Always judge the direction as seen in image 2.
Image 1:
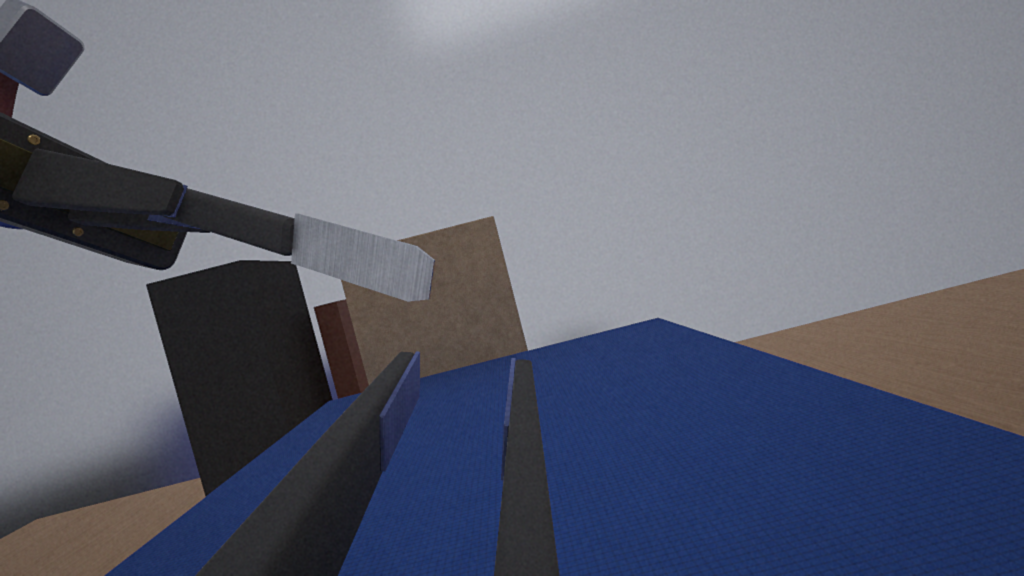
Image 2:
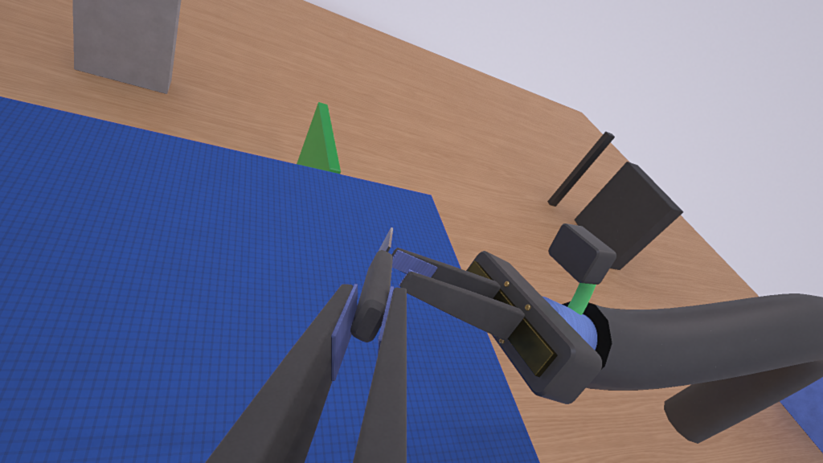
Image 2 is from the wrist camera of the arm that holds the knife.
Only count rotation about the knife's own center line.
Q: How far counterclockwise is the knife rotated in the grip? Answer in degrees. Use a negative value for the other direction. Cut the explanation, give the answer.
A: -25
